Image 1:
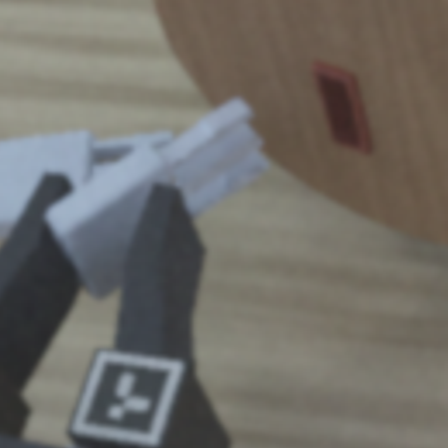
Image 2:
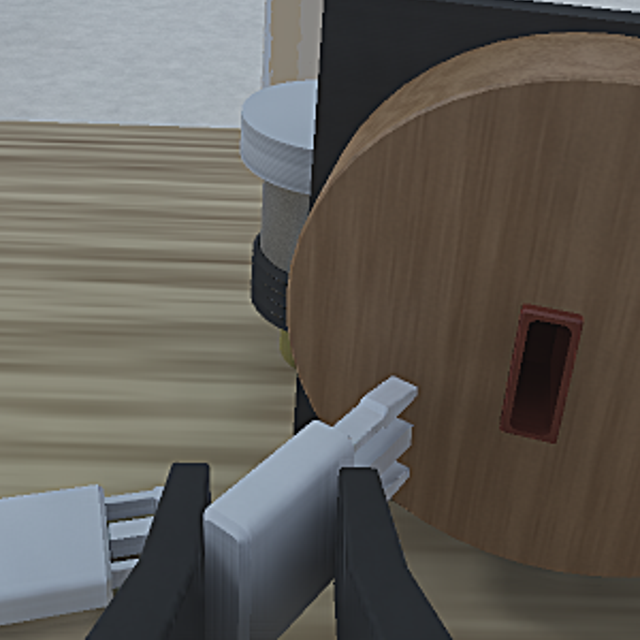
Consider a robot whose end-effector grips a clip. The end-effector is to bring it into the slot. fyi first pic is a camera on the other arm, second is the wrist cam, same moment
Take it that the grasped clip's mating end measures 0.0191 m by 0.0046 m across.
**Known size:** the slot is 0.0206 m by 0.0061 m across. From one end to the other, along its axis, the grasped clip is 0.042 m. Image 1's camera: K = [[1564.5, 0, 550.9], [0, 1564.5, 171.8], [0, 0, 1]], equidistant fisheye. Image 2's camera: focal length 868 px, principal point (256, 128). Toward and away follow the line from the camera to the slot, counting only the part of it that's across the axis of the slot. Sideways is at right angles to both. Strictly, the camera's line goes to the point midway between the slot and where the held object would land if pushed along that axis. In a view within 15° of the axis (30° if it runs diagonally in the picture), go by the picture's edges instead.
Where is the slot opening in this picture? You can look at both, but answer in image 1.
(340, 113)
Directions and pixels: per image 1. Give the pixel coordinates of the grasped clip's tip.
(253, 133)
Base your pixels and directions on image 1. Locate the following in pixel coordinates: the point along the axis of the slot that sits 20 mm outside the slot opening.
(284, 198)
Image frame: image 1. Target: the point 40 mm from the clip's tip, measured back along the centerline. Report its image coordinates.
(80, 253)
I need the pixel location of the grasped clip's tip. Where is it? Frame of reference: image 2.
(400, 427)
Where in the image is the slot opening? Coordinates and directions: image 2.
(539, 379)
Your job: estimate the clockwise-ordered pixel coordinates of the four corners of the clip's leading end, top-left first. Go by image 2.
(391, 375), (417, 387), (409, 478), (384, 465)
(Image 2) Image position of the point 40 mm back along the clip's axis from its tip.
(233, 585)
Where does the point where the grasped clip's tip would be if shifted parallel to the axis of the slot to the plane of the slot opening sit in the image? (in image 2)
(403, 411)
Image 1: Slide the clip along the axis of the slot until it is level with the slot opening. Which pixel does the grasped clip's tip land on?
(263, 118)
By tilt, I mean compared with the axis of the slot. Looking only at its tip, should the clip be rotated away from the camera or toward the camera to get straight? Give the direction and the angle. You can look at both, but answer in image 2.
Toward the camera, 3°
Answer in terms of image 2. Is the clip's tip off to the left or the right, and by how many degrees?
The right, 22°
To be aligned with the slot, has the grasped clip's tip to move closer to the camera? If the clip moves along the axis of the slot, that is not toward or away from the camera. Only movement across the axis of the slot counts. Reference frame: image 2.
yes
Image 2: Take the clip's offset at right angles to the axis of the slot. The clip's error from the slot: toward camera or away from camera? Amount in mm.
Away from camera, 11.4 mm.
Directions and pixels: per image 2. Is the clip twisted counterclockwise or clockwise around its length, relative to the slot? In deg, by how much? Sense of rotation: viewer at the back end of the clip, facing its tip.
counterclockwise, 3°
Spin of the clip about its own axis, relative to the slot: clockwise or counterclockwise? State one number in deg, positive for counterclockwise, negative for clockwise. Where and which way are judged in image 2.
3
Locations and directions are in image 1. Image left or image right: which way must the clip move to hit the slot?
Image right
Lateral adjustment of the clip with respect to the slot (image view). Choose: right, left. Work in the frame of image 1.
Right
